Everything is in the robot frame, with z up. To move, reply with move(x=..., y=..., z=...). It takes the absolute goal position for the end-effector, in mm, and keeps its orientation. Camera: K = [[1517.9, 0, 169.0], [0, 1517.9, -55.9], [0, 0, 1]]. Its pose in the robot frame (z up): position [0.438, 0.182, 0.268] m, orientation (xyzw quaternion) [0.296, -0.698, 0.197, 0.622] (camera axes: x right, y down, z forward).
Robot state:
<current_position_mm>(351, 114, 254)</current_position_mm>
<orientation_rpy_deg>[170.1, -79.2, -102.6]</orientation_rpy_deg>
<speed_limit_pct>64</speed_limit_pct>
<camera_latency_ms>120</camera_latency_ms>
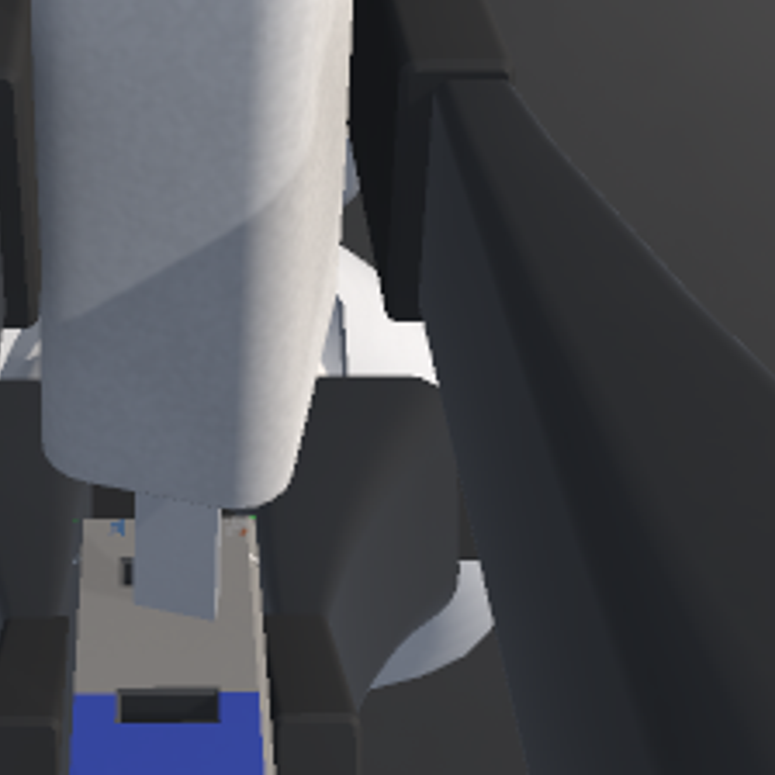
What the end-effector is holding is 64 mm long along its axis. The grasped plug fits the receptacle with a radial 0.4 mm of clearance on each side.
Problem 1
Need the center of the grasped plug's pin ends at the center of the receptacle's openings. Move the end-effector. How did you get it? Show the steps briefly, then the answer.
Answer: Now at (351, 114, 254)
Move by (-3, 6, -1)
x: 351 - 3 = 348
y: 114 + 6 = 120
z: 254 - 1 = 253
Answer: move(x=348, y=120, z=253)
